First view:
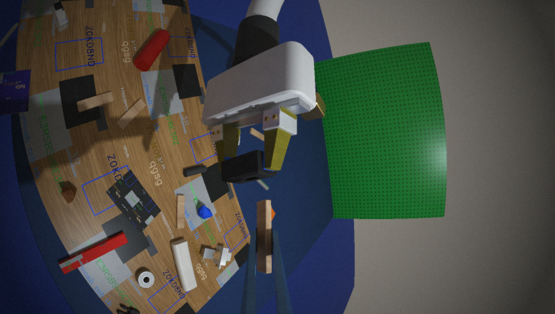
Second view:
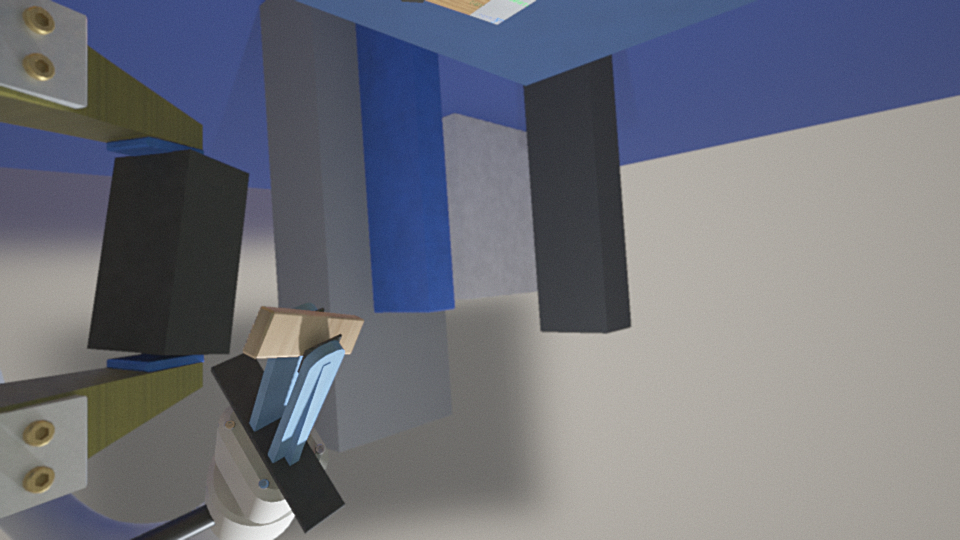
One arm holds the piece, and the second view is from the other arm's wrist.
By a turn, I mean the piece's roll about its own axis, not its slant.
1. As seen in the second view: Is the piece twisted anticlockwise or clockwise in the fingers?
Anticlockwise

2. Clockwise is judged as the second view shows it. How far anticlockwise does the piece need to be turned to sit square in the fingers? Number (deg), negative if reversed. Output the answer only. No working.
-29

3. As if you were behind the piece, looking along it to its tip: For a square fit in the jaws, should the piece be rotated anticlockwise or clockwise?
Anticlockwise

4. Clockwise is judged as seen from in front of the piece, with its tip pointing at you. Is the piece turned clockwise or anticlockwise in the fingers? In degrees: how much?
29° anticlockwise
